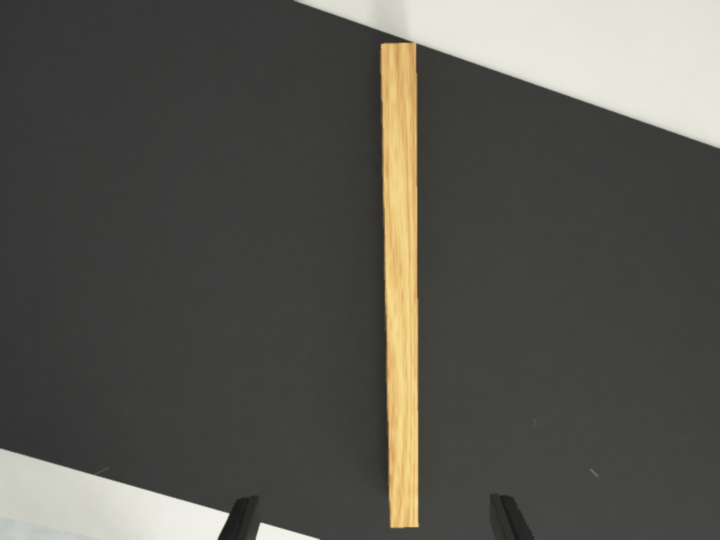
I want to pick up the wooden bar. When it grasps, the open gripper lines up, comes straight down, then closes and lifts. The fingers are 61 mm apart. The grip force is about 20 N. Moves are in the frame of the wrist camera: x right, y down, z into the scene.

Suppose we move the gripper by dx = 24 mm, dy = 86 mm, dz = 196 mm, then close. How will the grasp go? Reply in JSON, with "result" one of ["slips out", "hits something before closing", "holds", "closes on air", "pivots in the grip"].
{"result": "holds"}

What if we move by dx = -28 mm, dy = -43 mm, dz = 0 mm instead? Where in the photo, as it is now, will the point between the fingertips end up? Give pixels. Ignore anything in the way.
[269, 345]

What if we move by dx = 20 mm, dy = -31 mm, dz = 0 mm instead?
[450, 389]
